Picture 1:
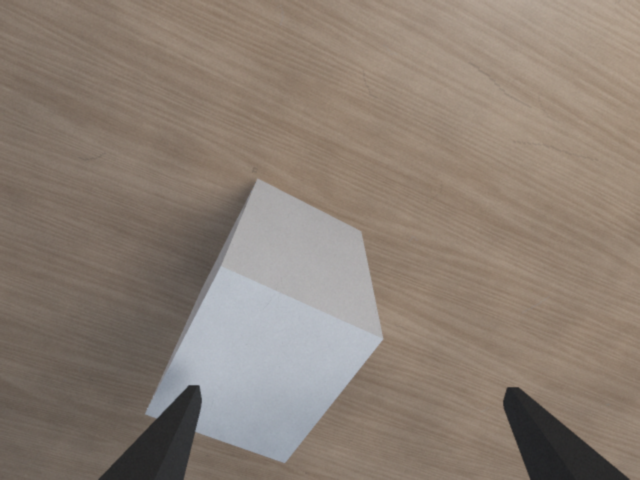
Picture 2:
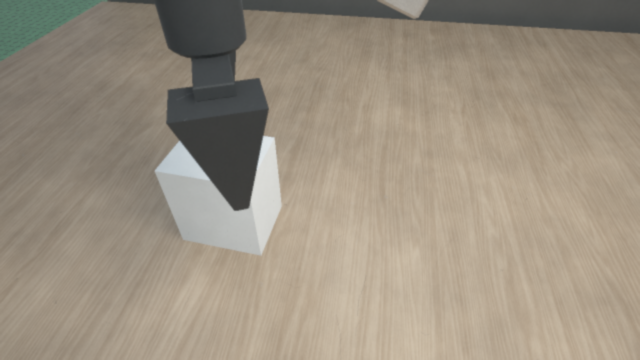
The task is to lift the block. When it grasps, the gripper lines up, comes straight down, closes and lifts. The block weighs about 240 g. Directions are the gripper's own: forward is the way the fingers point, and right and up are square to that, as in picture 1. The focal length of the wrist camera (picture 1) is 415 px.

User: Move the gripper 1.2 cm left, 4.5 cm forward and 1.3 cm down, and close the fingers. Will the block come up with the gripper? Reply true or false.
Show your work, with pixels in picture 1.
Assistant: Open fingertips: (203, 325) and (421, 327)
Their height above the table: 4.7 cm
Way in: a finger hits the block at (183, 385).
Answer: false

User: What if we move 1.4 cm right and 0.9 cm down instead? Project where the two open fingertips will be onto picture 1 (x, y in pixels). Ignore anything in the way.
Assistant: (253, 414) and (545, 415)

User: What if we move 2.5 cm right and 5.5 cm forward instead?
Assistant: (299, 284) and (512, 285)
